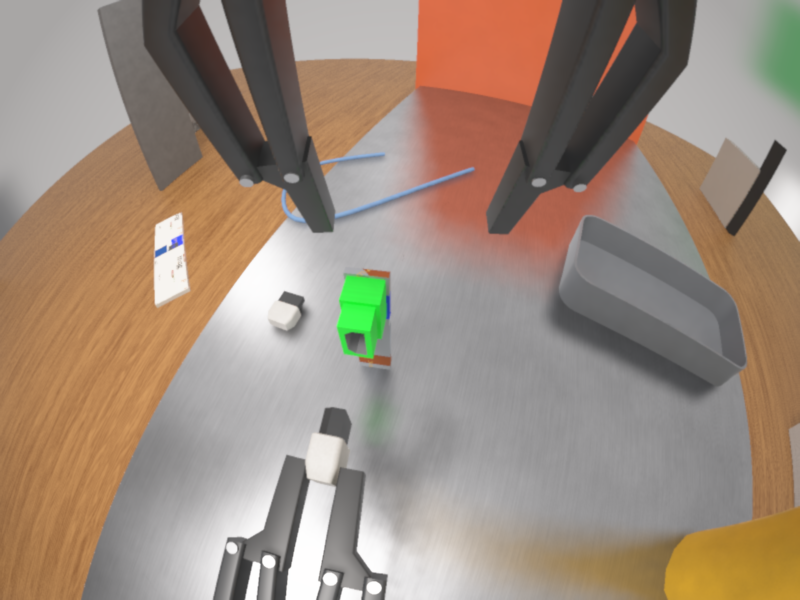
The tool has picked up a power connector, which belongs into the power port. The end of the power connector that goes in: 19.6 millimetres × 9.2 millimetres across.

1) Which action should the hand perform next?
It's lined up and straight, so push it straight in.

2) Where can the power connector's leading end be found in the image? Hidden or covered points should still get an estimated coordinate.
(338, 414)

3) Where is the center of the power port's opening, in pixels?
(355, 343)

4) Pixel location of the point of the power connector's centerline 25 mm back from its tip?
(325, 472)

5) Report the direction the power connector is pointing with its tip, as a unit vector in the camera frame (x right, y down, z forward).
[0.15, -0.79, 0.60]

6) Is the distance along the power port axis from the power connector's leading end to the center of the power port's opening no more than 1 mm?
no

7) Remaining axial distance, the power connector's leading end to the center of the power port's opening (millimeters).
35 mm

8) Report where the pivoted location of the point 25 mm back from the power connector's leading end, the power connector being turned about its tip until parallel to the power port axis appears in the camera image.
(325, 472)

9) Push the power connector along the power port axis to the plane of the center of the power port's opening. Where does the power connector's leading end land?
(355, 343)
